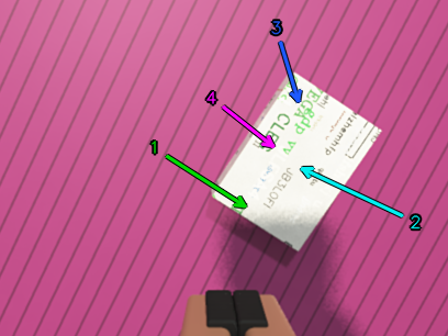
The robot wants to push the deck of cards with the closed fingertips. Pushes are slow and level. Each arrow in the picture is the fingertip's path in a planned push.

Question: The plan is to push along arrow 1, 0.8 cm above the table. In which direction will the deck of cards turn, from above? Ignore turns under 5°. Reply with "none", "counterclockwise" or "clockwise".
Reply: counterclockwise
